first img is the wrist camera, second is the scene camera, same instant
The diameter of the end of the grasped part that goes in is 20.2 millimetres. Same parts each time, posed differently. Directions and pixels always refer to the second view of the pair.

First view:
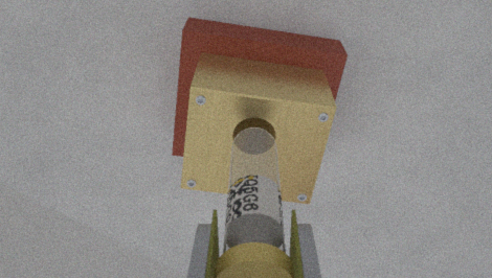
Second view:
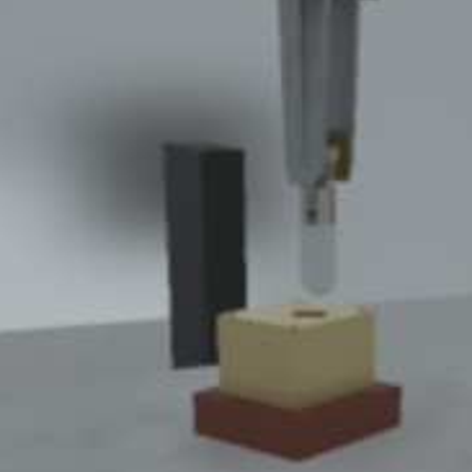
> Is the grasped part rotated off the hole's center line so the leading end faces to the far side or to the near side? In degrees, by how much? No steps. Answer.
1° to the near side
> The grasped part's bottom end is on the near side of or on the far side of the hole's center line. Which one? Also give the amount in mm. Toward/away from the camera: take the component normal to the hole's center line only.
3.3 mm to the near side
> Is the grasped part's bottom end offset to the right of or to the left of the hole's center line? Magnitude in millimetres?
5.2 mm right
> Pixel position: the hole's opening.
[309, 314]

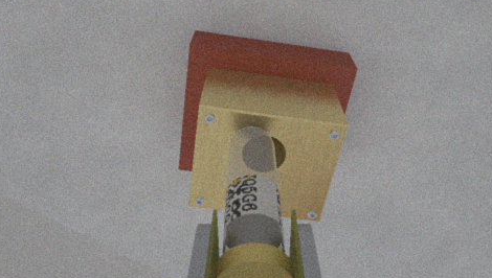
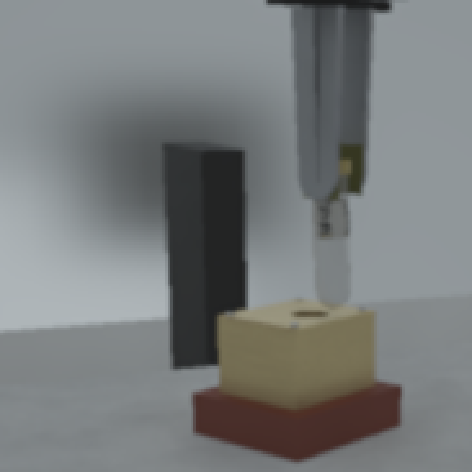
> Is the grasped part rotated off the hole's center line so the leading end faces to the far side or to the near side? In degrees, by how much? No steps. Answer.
0°
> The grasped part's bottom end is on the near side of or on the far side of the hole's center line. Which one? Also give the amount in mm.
1.4 mm to the near side
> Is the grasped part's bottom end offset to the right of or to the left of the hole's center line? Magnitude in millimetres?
13.4 mm right
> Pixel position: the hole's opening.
[309, 314]

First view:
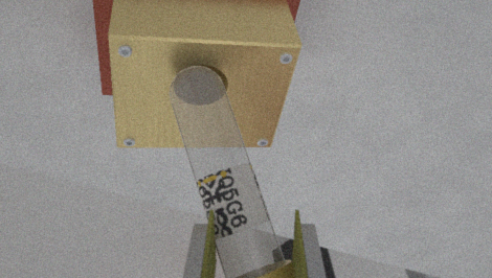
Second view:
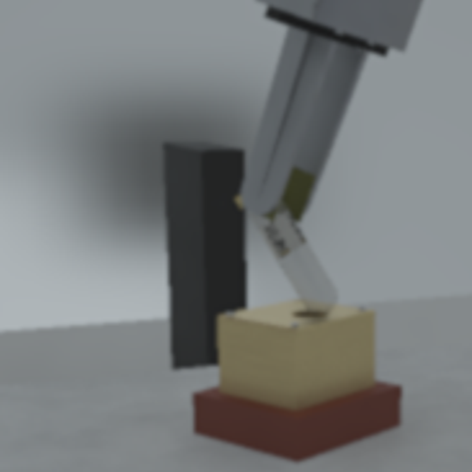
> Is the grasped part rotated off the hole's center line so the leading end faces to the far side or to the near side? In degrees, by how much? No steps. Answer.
5° to the near side
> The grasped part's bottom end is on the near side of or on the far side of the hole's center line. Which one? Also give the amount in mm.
2.6 mm to the near side
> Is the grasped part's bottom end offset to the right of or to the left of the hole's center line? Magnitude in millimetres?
10.8 mm right
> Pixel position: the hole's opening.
[309, 314]

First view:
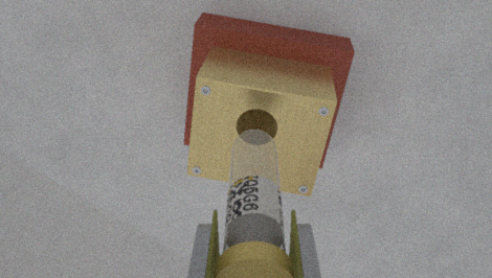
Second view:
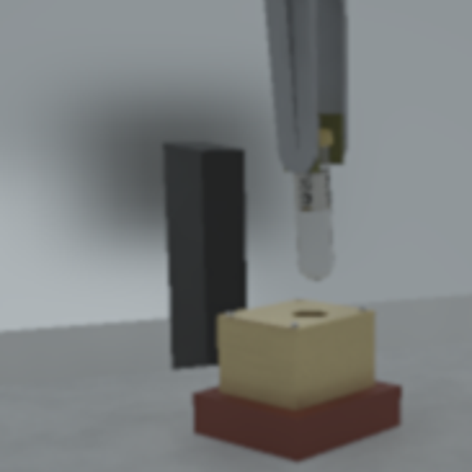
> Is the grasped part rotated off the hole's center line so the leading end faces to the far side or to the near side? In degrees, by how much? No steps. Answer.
4° to the far side
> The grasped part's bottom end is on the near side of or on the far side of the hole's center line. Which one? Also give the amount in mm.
3.1 mm to the near side
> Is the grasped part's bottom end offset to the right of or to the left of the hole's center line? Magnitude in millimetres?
3.9 mm right
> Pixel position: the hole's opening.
[309, 314]

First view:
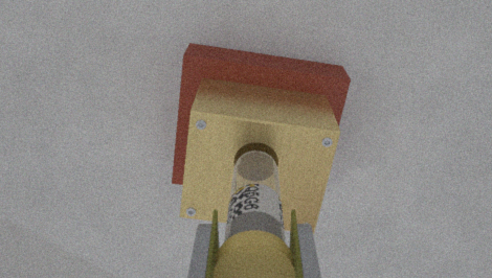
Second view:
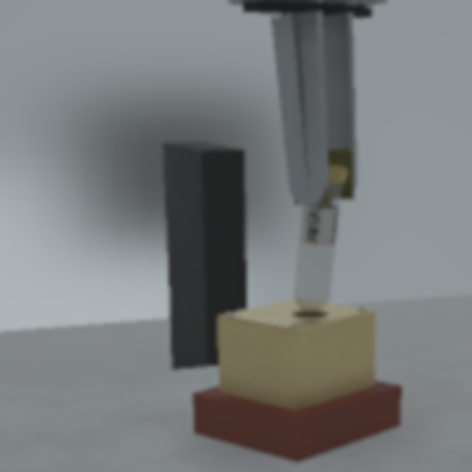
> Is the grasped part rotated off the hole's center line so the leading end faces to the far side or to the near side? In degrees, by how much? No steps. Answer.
3° to the far side
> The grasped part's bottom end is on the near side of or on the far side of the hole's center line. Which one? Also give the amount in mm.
0.0 mm
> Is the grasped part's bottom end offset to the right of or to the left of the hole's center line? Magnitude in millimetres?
0.1 mm right
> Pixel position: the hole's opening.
[309, 314]

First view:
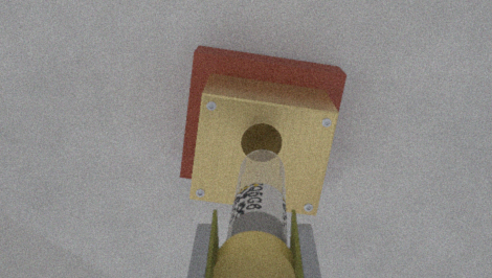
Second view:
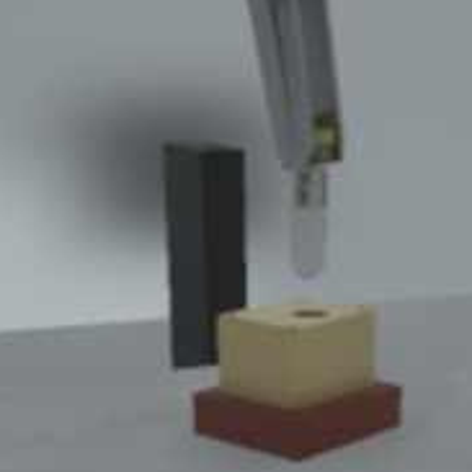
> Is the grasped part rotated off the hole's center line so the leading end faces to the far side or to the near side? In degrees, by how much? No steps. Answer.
3° to the near side
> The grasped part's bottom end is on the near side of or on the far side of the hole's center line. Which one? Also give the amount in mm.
0.8 mm to the far side
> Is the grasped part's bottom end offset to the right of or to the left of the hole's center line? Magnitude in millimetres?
1.7 mm left
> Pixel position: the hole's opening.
[309, 314]
